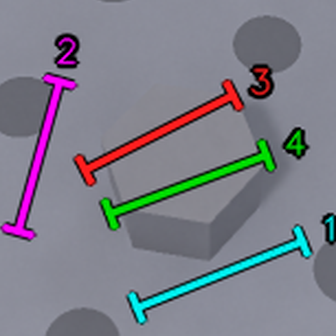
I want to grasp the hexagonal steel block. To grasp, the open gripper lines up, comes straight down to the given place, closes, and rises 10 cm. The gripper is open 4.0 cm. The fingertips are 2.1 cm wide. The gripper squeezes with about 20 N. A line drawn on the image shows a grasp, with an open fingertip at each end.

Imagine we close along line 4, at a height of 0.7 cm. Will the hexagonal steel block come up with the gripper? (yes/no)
yes
